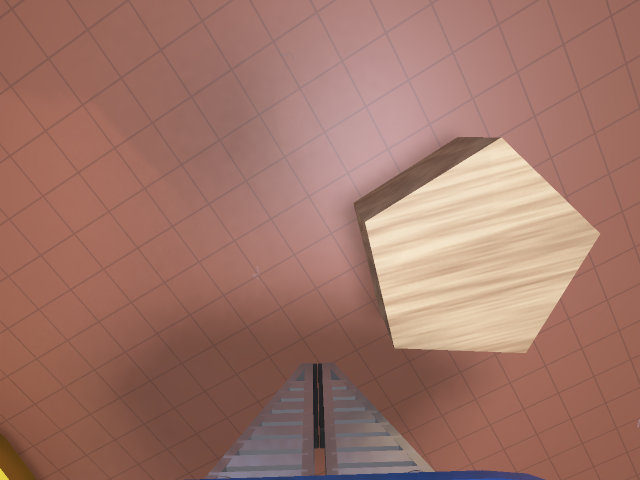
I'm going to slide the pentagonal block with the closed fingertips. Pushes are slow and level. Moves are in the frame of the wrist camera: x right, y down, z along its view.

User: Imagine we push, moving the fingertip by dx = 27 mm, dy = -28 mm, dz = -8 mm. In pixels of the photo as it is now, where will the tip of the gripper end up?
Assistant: (406, 290)

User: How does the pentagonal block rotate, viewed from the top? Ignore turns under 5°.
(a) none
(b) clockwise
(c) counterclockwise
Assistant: a

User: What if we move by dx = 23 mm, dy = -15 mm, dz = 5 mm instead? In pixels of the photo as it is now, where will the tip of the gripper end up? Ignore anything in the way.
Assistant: (385, 323)
